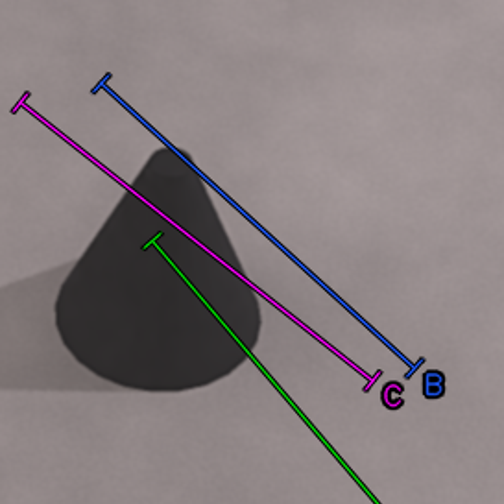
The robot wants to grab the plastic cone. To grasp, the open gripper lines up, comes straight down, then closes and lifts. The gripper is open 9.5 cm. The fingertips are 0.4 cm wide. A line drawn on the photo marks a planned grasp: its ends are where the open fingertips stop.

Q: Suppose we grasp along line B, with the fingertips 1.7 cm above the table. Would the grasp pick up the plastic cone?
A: No
